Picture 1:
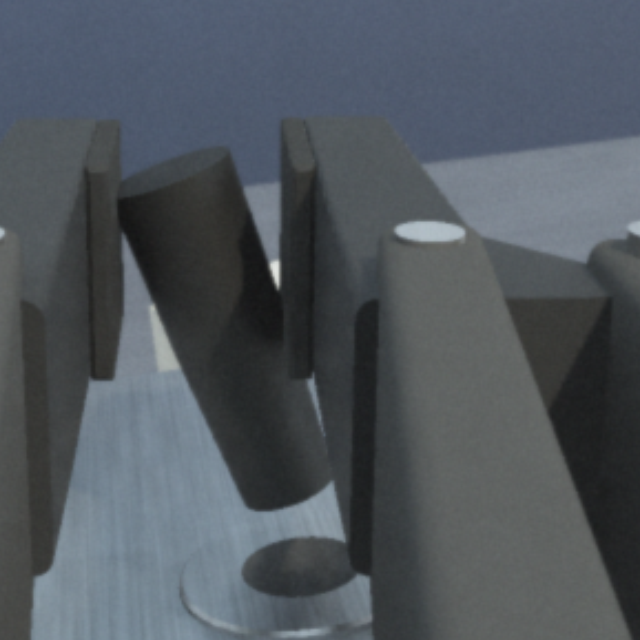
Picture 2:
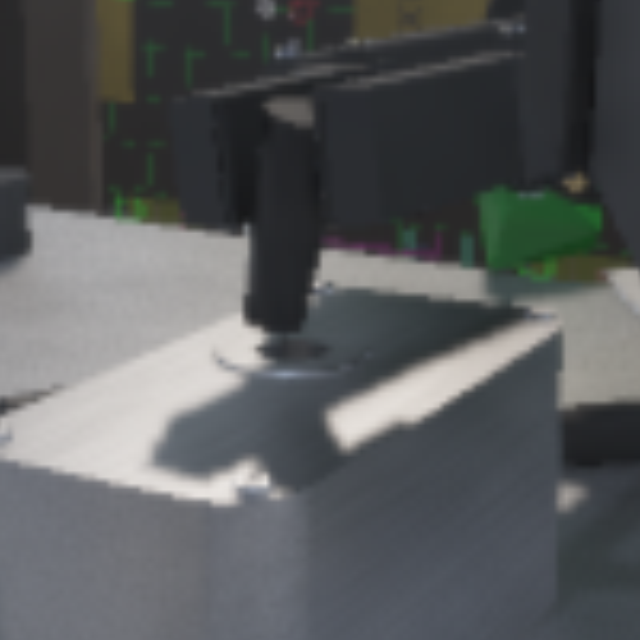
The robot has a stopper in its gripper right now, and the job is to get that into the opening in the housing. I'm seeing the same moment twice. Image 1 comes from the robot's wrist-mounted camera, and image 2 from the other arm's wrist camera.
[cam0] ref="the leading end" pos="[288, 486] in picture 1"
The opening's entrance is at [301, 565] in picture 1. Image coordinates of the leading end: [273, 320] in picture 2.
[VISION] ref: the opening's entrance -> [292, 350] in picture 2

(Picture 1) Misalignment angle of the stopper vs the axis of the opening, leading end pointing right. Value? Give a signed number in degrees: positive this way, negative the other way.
13
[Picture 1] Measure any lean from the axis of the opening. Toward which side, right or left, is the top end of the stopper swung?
left
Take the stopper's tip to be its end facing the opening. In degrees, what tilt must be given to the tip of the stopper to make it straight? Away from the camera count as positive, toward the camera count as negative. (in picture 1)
+2°
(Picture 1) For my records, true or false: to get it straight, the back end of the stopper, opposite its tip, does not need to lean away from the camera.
True
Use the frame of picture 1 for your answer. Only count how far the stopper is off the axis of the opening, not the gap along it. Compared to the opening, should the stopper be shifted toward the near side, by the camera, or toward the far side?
Toward the near side, 5.2 mm.
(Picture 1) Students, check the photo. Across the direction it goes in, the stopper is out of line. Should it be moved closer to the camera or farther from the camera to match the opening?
Closer
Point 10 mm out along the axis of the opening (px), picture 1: [290, 471]
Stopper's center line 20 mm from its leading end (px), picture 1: [219, 304]
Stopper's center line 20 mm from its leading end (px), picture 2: [293, 200]
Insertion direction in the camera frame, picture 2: [0.03, 0.99, 0.10]
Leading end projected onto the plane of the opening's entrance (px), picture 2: [274, 358]
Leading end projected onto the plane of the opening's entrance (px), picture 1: [295, 540]
